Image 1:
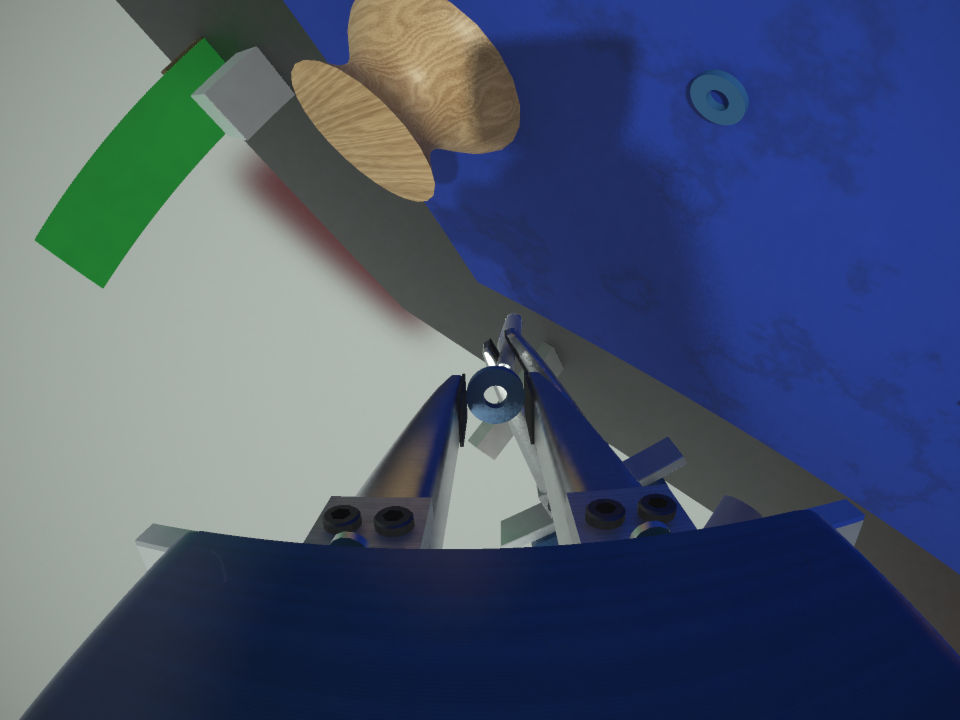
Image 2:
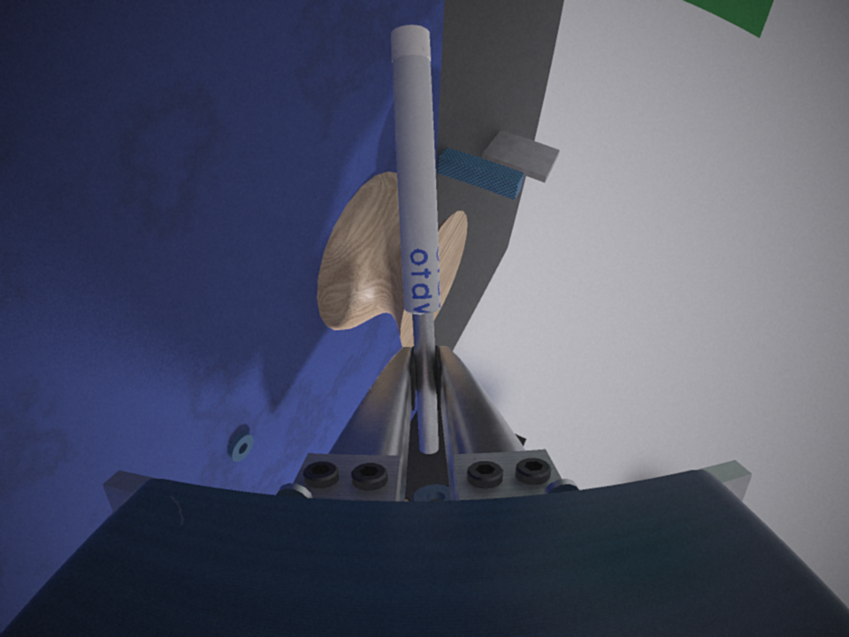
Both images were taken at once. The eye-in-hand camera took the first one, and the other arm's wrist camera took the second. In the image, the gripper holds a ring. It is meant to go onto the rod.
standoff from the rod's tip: 26.0 mm
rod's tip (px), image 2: (429, 448)
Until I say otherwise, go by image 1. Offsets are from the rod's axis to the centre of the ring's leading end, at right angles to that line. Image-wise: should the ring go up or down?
Up
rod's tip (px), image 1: (504, 372)
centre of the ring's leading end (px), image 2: (436, 496)
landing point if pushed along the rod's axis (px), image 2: (434, 447)
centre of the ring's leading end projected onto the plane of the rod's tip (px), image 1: (499, 373)
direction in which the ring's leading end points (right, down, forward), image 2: [0.00, -0.98, -0.18]
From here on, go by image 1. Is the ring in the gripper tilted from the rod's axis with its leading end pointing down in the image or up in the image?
up
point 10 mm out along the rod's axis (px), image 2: (430, 468)
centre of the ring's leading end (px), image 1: (495, 392)
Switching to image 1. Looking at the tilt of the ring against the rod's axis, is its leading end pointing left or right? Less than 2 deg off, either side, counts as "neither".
left
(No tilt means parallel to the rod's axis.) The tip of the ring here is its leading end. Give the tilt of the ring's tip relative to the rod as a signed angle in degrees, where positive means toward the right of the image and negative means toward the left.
-5°
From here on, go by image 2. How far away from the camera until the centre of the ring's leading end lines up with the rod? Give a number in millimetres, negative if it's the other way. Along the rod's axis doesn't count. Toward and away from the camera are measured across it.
-0.3
